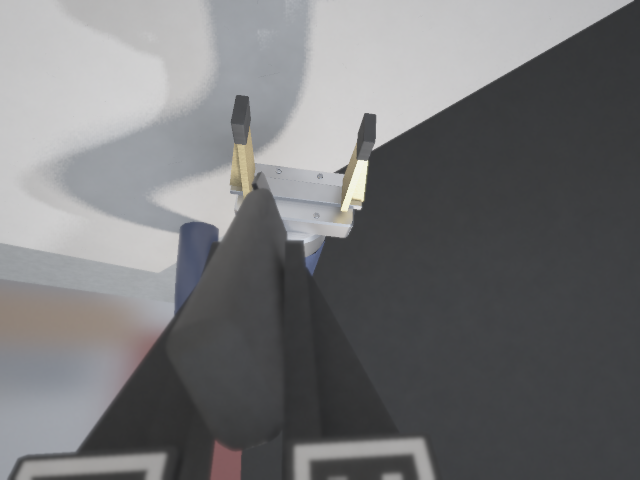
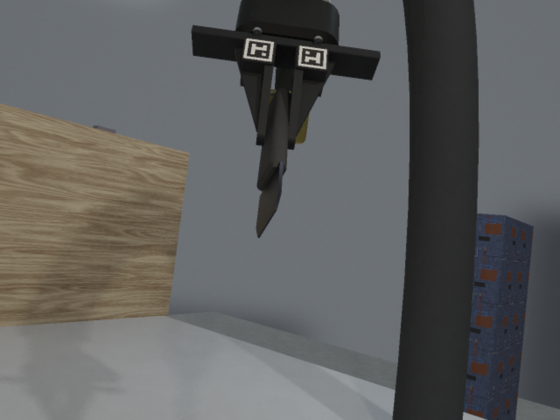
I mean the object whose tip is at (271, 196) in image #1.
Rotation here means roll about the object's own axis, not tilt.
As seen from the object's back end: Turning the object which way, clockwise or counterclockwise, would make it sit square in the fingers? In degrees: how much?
clockwise, 18.5°
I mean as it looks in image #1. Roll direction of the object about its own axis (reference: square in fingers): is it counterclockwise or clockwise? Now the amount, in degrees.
counterclockwise, 18.5°
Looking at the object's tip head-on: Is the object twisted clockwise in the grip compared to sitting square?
yes
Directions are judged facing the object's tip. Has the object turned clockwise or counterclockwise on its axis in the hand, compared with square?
clockwise
